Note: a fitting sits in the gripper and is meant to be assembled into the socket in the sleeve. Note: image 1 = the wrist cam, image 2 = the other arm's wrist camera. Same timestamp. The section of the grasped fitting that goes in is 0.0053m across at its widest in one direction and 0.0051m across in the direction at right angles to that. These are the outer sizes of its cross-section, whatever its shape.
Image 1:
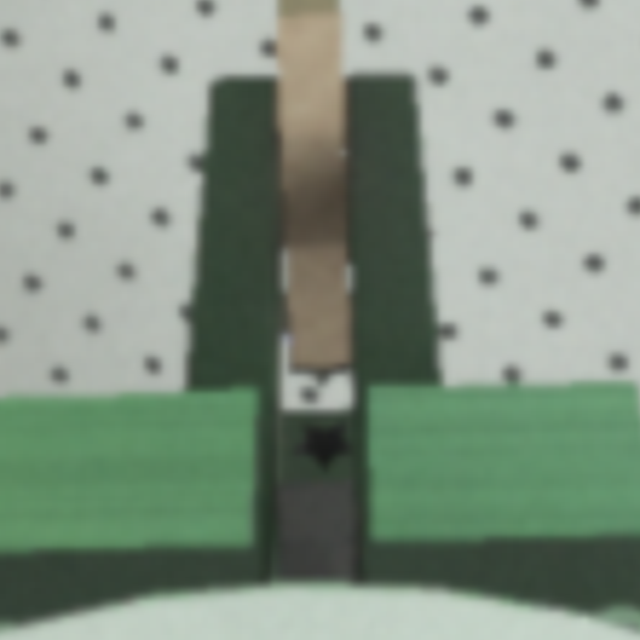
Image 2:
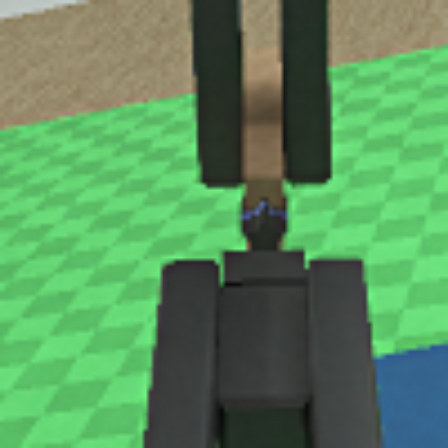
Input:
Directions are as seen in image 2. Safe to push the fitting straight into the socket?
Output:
Yes. It's lined up and straight, so slide it straight in.
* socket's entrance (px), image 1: [324, 443]
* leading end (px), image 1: [321, 365]
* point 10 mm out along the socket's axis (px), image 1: [321, 346]
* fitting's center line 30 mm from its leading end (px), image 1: [311, 45]
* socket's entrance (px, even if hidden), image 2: [264, 283]
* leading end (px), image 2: [264, 240]
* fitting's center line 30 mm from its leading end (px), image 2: [264, 108]
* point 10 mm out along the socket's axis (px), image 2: [264, 230]
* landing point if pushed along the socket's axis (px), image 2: [264, 283]
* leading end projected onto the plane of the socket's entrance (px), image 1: [324, 443]
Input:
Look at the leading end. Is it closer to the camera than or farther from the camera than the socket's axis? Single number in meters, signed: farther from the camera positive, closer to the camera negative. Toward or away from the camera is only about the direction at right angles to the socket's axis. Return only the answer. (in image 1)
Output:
0.0000
